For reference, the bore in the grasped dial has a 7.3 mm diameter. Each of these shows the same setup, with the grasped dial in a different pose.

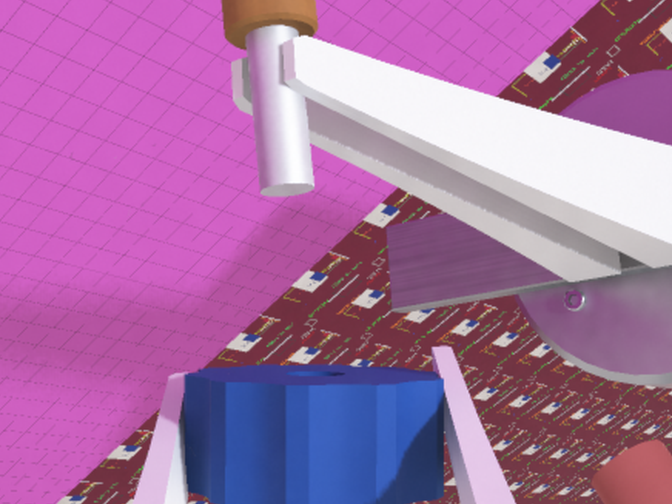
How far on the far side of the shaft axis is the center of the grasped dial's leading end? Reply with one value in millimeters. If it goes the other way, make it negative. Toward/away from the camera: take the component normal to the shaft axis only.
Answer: -2
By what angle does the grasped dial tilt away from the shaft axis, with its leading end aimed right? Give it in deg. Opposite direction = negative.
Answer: +6.1
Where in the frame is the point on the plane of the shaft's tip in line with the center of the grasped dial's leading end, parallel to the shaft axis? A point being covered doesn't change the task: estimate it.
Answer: x=296, y=184

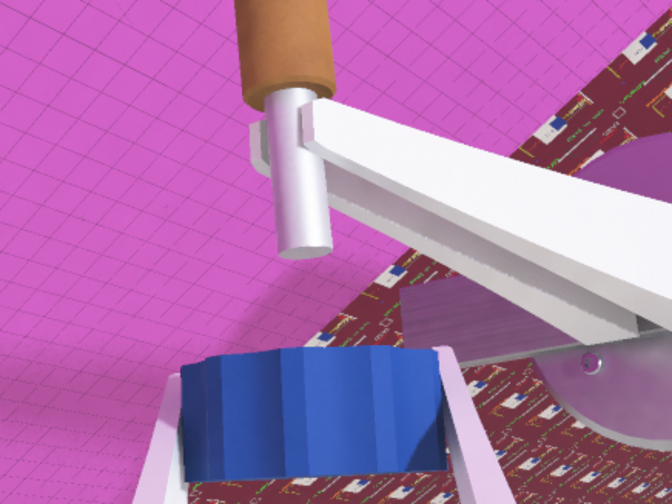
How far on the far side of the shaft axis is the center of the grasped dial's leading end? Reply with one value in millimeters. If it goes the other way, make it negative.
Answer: -1
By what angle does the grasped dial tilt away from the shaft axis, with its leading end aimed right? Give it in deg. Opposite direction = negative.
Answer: +2.8
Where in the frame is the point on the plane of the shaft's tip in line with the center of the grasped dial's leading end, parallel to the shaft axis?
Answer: x=300, y=250

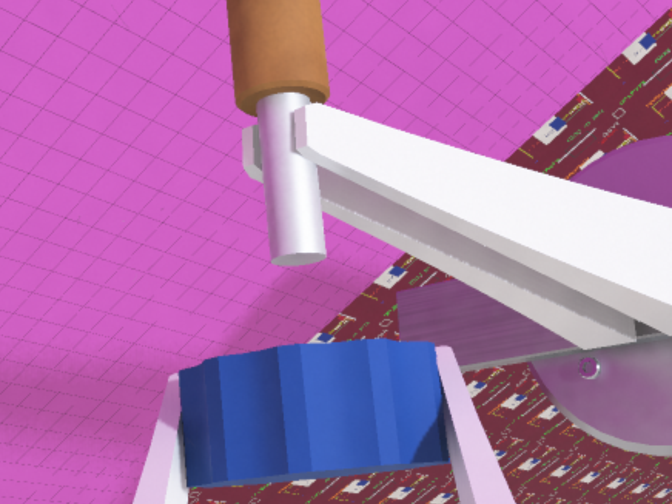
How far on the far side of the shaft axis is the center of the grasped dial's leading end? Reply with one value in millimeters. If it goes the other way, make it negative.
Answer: 0
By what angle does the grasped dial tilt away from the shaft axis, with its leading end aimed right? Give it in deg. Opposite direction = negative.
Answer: 0.0
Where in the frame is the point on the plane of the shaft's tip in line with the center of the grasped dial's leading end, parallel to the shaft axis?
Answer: x=298, y=259

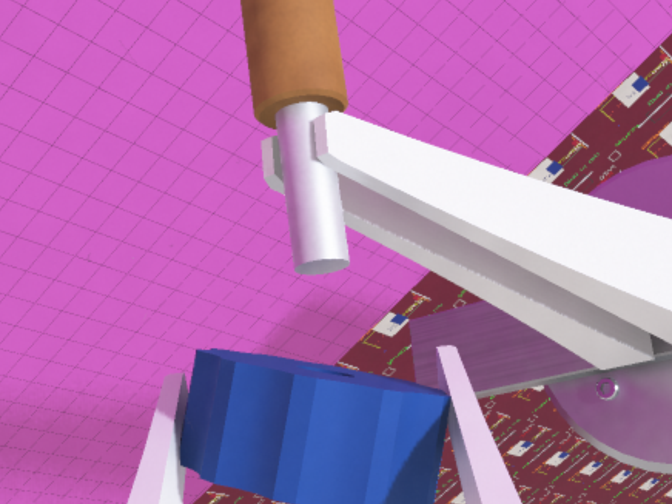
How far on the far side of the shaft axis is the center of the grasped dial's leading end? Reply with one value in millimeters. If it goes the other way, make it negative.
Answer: 0
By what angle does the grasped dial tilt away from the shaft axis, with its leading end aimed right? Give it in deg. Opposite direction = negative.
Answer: +17.3
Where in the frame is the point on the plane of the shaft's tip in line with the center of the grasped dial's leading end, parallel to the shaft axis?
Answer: x=312, y=269

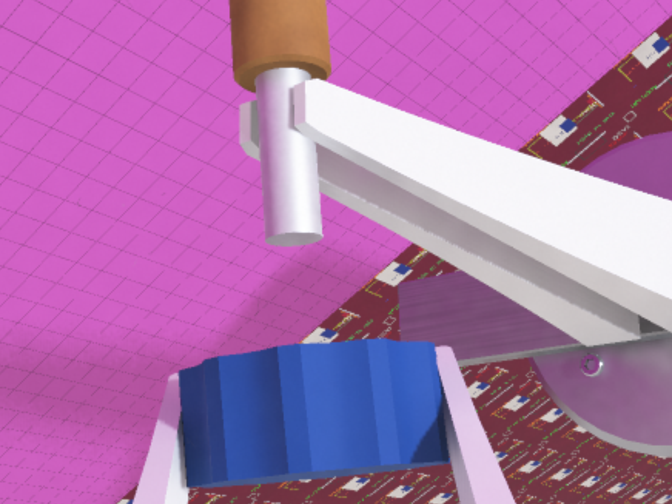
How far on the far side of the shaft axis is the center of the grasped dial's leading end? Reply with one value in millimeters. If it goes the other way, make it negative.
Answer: +4
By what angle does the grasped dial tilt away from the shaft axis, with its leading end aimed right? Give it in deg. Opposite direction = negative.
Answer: -1.6
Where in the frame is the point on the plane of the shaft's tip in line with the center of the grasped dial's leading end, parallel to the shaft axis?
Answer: x=300, y=247

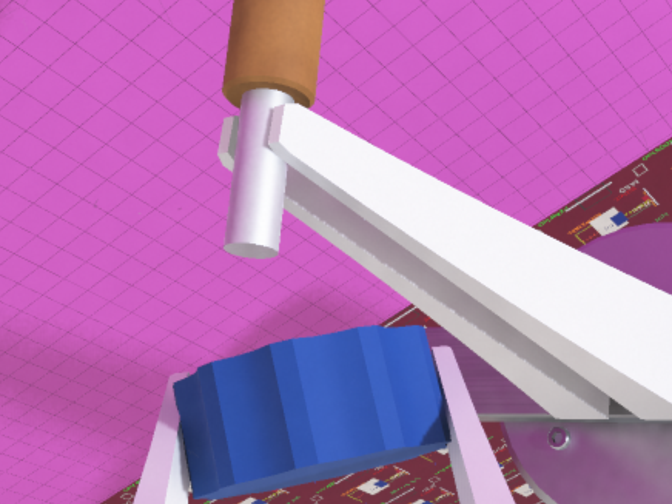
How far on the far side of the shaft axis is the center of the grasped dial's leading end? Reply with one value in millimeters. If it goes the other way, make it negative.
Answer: -2
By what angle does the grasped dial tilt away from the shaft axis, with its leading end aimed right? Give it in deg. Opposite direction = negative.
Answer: -17.6
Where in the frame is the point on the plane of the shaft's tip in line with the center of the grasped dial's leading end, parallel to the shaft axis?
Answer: x=311, y=254

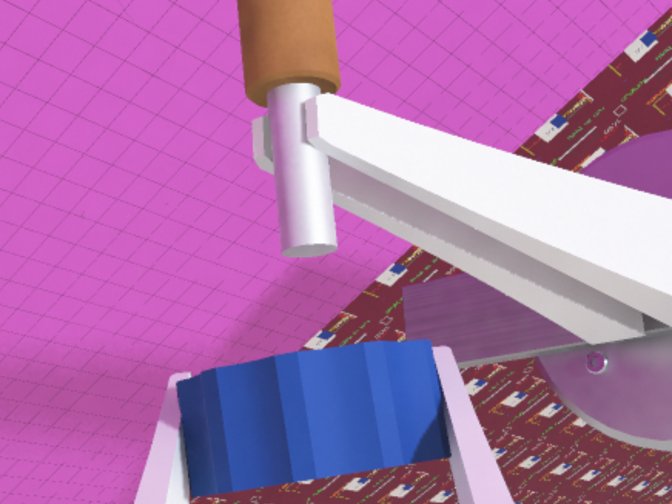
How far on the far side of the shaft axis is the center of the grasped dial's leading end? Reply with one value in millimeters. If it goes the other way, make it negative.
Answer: +1
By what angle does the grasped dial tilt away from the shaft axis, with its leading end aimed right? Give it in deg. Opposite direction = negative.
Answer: -3.3
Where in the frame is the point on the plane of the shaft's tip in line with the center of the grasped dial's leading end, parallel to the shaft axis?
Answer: x=294, y=254
